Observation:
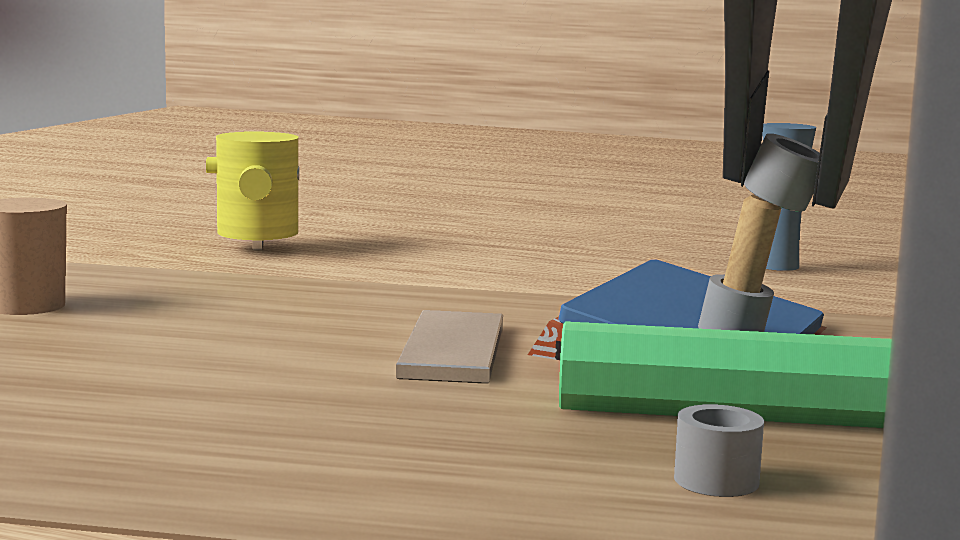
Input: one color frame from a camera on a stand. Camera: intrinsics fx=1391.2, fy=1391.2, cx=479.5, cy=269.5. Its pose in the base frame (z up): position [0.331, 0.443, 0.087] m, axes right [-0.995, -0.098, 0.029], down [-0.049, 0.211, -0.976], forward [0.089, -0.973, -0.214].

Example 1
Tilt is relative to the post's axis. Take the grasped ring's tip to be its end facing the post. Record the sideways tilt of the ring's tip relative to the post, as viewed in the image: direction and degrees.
Left, 10.6°
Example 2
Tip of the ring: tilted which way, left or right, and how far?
10.6° to the left
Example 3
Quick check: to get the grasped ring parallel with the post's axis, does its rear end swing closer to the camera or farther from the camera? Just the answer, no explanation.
farther
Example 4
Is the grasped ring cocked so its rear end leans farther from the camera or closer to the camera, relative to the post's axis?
closer
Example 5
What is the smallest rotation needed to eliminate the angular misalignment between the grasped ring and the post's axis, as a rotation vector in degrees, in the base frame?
[4, 10, 0]
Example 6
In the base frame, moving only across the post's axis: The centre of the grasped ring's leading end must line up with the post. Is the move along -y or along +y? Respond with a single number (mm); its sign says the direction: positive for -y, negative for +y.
4
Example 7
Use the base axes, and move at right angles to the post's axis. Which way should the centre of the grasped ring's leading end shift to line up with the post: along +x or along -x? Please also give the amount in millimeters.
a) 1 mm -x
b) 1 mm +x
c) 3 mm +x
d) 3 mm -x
c
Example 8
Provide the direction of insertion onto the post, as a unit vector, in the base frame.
[0.16, -0.06, -0.98]
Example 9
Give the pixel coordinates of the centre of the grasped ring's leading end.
(774, 196)
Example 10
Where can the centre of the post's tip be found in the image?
(764, 198)
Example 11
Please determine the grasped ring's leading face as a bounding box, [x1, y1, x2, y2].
[743, 181, 805, 212]
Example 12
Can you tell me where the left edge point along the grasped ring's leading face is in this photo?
(743, 182)
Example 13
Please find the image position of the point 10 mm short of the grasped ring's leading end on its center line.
(786, 170)
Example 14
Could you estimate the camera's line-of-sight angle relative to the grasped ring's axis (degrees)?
76.6
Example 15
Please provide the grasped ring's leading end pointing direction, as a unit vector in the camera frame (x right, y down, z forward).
[-0.35, 0.87, 0.36]
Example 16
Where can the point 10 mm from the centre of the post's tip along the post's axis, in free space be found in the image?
(771, 170)
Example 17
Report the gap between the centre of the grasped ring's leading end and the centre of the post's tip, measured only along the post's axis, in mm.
2
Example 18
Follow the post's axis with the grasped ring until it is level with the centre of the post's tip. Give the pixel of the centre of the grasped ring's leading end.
(772, 202)
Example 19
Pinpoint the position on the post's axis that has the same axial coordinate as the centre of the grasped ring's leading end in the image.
(765, 192)
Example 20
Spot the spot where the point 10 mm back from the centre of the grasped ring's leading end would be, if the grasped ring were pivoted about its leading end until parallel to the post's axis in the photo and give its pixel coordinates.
(781, 168)
